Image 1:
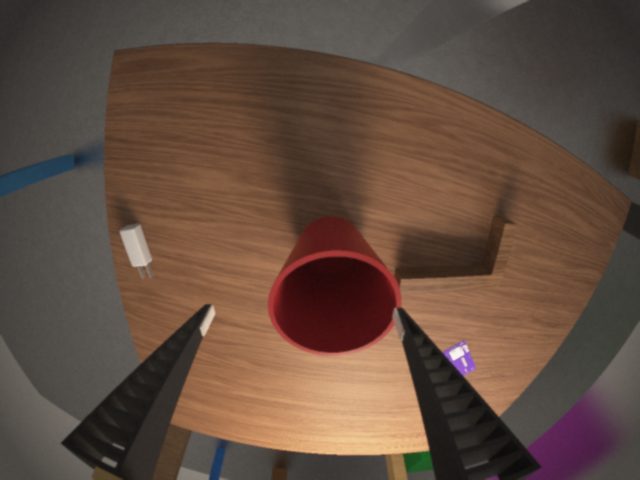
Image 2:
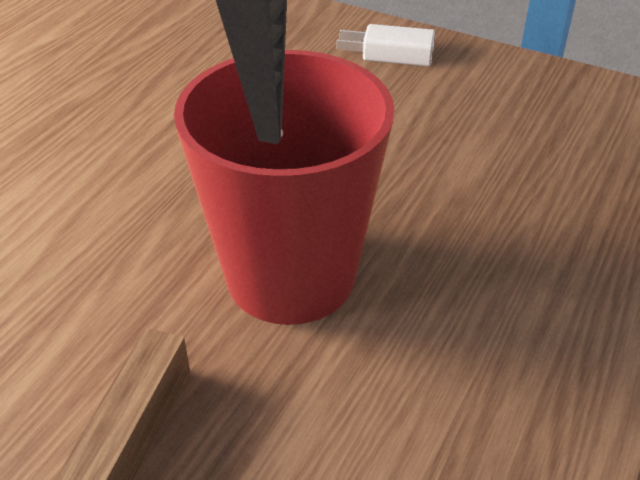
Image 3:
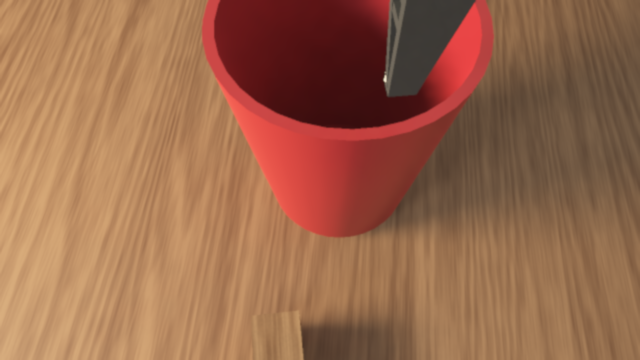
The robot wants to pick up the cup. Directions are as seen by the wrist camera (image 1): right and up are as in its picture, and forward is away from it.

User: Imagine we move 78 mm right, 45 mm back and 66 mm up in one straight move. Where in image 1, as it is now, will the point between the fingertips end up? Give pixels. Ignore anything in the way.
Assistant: (469, 187)

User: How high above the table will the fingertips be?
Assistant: 122 mm

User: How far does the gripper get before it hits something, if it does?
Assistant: All the way

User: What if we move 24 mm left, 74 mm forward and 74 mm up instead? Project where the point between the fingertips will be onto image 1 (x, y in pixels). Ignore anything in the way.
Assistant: (279, 203)

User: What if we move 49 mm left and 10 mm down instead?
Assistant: (222, 325)

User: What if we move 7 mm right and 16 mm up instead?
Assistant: (314, 286)

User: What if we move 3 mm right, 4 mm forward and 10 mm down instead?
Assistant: (306, 328)
